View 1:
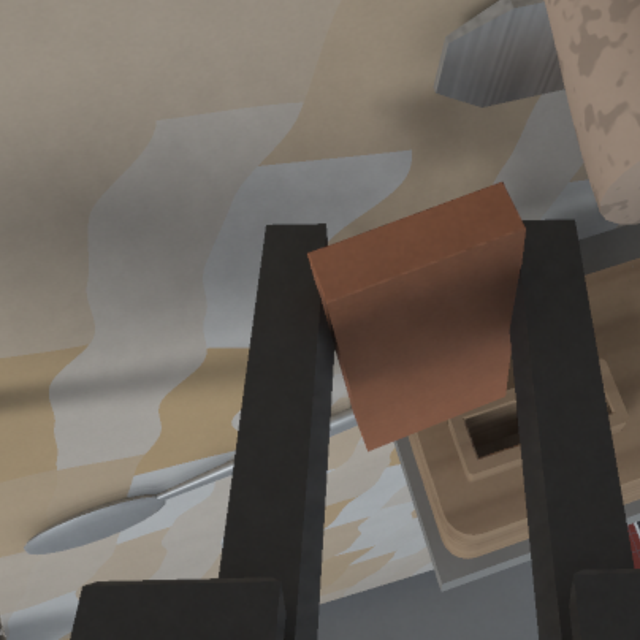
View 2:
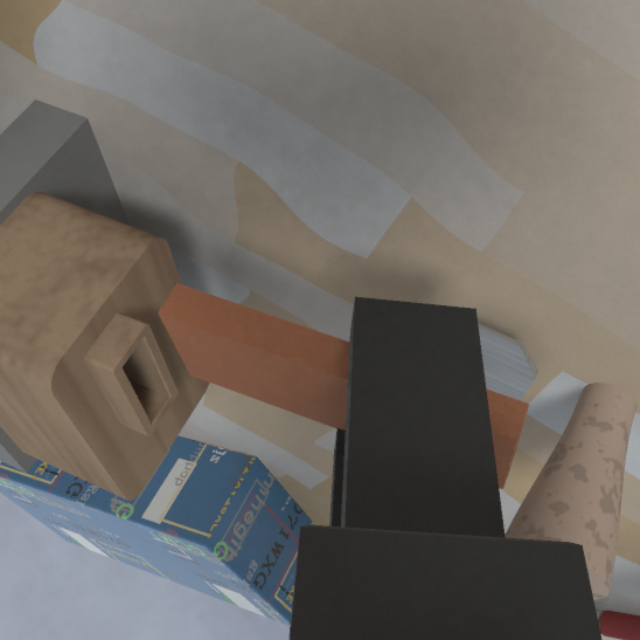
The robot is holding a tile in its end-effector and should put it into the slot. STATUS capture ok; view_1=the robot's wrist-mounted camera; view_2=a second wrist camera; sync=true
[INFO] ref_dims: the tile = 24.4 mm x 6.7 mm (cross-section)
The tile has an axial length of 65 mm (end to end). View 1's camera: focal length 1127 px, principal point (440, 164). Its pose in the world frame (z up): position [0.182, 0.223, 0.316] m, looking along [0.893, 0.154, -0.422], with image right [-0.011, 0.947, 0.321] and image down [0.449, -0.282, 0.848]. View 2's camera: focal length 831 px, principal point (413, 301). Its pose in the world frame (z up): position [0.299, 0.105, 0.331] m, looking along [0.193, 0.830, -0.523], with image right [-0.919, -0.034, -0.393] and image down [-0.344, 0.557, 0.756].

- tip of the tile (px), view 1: (429, 405)
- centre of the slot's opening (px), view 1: (538, 415)
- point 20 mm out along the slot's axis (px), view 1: (550, 383)
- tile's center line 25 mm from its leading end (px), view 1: (426, 356)
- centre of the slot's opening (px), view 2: (148, 383)
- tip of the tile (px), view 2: (183, 331)
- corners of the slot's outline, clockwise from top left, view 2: (144, 338), (170, 397), (152, 423), (123, 367)
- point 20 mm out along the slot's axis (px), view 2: (234, 419)
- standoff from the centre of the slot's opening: 8.9 mm
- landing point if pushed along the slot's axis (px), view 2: (142, 314)
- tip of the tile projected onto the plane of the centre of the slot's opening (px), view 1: (429, 419)

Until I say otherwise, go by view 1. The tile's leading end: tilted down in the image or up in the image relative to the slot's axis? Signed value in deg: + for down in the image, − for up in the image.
+2

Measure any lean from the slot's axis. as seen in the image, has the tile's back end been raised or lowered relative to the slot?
it's been raised.

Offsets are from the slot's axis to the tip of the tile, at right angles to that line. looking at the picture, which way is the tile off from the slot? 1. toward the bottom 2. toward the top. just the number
1

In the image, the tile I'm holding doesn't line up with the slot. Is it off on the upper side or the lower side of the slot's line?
lower

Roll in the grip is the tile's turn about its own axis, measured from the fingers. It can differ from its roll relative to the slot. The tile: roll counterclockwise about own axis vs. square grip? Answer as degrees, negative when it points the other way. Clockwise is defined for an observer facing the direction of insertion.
+21

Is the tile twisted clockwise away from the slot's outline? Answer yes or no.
No

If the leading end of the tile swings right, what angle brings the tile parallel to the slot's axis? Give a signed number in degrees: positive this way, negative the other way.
-1

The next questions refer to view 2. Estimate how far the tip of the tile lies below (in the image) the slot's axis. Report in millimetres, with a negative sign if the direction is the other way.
-11.8

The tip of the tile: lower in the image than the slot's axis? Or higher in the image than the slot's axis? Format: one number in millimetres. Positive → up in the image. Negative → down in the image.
+11.8
